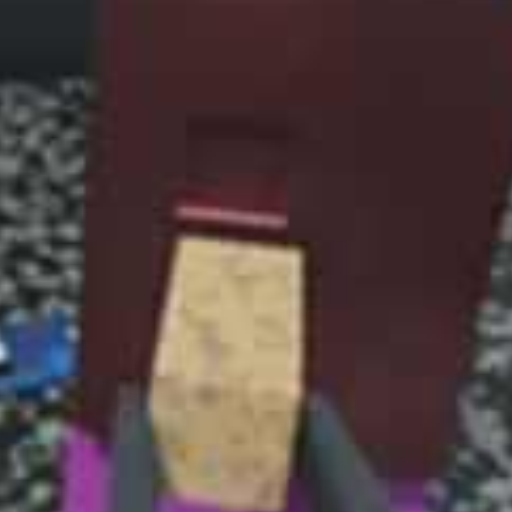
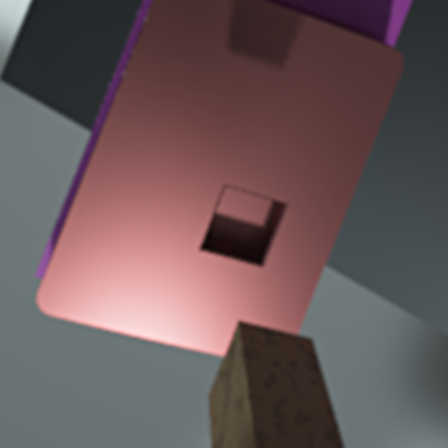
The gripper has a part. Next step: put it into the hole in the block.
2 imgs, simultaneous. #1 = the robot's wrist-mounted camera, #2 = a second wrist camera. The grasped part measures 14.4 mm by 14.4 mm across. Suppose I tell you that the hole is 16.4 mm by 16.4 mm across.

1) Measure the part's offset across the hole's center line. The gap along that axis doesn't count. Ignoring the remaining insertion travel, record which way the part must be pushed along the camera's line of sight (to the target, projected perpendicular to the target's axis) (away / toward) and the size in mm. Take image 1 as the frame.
Away, 1.0 mm
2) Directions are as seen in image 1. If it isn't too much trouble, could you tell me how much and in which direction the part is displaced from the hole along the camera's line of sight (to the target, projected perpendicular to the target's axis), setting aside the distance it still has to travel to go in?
1.0 mm toward the camera
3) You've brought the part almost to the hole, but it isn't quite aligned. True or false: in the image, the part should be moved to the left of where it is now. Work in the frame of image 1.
True
